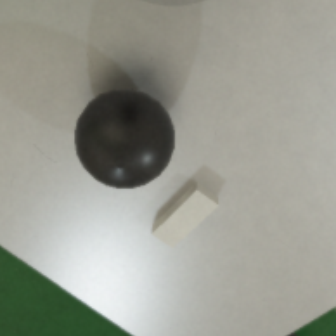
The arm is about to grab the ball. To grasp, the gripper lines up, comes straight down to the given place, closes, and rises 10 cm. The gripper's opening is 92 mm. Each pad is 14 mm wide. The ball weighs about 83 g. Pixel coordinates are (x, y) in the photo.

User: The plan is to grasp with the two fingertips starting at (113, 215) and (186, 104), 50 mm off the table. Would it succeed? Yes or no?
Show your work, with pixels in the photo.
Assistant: Way in: clear.
The fingers overlap it by 12 mm from their tips.
They meet a corner or a slope.
That's too steep for friction to hold.
Answer: No
